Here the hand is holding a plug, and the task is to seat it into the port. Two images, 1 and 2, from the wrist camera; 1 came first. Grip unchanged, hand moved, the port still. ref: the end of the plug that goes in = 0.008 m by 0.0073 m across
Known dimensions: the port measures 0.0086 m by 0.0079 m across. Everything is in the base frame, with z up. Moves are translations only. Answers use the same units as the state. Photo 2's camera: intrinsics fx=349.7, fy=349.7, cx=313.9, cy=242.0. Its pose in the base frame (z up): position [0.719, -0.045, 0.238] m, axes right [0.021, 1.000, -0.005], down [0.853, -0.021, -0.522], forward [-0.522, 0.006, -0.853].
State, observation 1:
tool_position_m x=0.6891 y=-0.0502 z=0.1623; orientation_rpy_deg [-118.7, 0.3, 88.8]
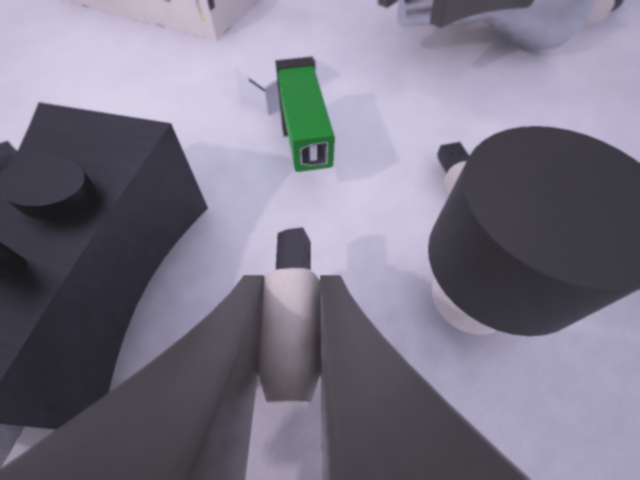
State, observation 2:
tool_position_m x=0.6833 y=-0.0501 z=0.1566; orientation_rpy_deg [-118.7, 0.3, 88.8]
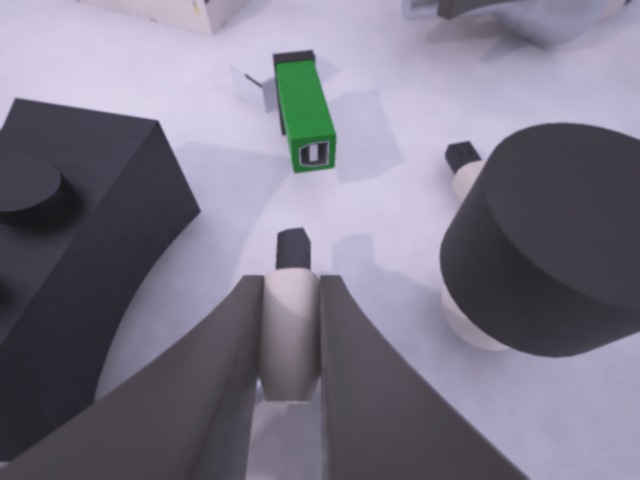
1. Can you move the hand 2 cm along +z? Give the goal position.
x=0.6833 y=-0.0501 z=0.1766
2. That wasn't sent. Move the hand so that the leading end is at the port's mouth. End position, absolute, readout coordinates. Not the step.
x=0.6579 y=-0.0442 z=0.1606
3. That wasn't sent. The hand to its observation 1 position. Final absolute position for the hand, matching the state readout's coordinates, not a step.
x=0.6891 y=-0.0502 z=0.1623
